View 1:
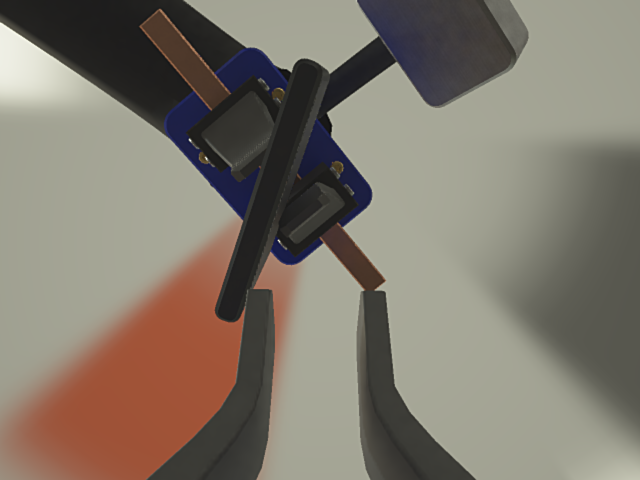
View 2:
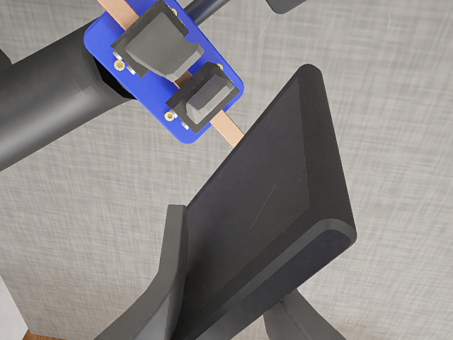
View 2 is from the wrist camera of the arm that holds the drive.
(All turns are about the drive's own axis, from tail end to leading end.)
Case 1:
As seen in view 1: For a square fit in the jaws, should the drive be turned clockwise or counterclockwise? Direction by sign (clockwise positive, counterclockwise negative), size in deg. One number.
32

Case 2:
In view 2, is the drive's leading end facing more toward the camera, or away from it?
away
